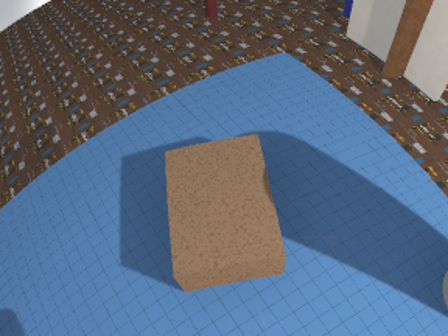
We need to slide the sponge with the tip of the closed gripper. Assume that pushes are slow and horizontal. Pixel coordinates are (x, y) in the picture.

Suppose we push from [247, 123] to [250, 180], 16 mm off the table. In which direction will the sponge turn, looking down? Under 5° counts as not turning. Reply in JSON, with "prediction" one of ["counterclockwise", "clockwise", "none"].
{"prediction": "clockwise"}
